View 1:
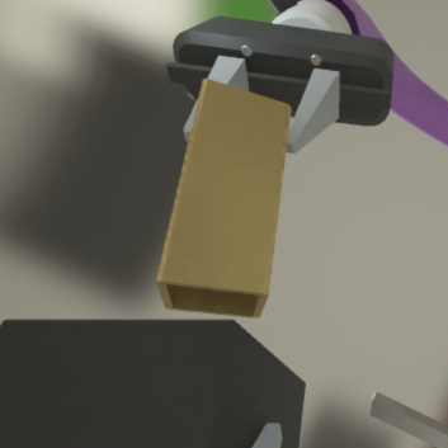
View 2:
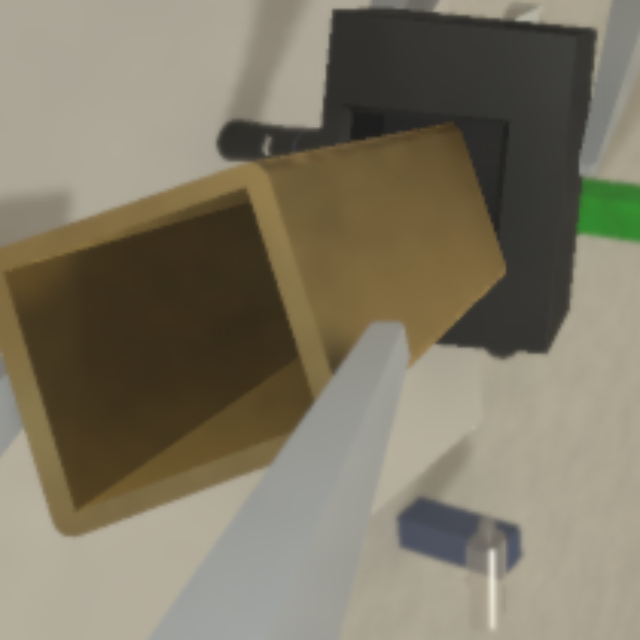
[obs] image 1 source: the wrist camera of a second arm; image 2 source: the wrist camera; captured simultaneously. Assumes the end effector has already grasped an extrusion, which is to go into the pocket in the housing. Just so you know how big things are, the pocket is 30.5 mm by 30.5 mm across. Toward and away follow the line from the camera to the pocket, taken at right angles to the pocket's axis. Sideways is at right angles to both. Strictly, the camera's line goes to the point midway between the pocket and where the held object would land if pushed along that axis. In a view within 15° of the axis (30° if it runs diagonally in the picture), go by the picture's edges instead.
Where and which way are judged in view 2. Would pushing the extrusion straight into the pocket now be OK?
Not yet. Tilt the extrusion's rear end 5 degrees toward the bottom of the picture, pivoting on its tip. Roll it 25 degrees clockwise, as seen from its rear end. Shift the extrusion 4 mm to the left and 1 mm toward the top of the picture. Then push it straight in.
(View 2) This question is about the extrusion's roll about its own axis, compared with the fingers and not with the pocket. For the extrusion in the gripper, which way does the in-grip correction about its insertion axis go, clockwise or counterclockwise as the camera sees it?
clockwise
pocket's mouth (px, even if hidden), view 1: (212, 360)
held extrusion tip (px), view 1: (214, 302)
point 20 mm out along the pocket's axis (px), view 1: (226, 299)
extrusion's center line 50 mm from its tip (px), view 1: (237, 172)
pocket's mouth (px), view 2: (418, 194)
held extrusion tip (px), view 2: (403, 225)
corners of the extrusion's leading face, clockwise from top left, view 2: (297, 175), (457, 119), (509, 275), (348, 334)
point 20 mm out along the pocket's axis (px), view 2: (380, 219)
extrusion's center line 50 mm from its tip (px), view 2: (274, 290)
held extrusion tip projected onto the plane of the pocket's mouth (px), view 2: (437, 201)
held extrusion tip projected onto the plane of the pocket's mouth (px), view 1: (200, 361)
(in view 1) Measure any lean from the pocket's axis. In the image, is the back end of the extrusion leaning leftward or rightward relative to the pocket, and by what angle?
Leftward, 3°
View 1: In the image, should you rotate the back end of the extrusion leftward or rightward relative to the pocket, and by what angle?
Rightward, 3°
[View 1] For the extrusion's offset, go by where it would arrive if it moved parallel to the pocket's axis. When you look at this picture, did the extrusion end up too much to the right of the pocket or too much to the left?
left
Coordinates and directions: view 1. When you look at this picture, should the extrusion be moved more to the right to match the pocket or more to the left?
right
